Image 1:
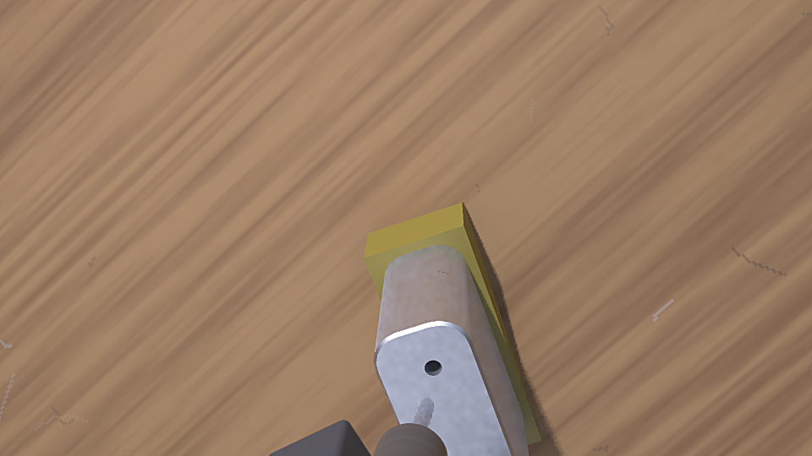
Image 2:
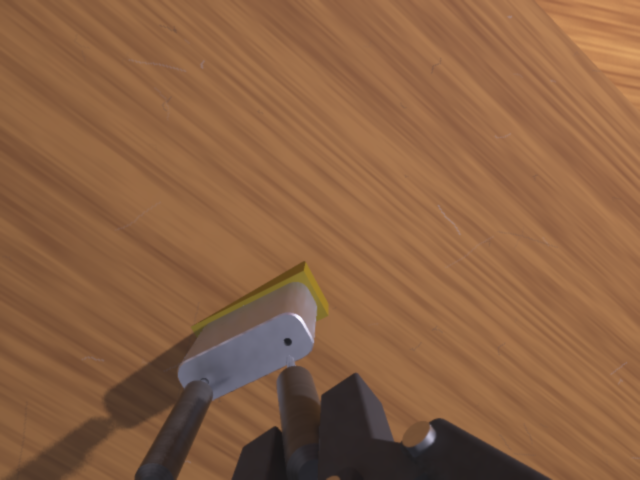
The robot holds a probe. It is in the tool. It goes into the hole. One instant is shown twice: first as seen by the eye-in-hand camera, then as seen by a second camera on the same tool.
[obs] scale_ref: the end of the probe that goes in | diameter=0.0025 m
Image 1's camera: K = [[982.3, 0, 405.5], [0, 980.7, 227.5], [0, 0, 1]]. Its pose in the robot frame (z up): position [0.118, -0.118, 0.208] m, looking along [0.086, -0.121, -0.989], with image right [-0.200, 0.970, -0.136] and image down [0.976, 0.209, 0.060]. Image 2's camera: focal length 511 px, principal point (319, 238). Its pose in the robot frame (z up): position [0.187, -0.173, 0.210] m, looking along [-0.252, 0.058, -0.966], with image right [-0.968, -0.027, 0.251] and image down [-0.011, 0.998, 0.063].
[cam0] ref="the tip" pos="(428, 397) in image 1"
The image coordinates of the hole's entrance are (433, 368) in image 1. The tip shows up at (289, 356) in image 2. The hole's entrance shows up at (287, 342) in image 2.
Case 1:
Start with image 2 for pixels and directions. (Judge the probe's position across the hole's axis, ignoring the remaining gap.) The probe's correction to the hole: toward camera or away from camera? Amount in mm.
Away from camera, 1.1 mm.
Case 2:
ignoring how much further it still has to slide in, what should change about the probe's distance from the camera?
make it farther
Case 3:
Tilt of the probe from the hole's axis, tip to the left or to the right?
left
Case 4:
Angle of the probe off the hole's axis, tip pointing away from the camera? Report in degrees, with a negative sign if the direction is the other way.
8
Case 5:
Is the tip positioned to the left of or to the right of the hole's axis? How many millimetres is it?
right, 1.4 mm
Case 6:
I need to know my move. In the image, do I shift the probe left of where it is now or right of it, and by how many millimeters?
Left of it, 1.4 mm
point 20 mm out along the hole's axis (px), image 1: (432, 433)
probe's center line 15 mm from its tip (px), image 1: (417, 435)
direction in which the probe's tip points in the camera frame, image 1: [0.13, -0.19, 0.97]
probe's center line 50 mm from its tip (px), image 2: (305, 432)
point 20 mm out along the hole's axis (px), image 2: (281, 369)
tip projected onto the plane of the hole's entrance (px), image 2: (292, 339)
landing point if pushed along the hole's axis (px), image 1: (429, 359)
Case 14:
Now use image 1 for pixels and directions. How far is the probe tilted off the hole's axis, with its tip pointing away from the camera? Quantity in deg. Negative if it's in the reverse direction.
10
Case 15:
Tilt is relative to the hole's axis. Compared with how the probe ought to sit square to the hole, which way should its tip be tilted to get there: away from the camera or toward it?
Toward it
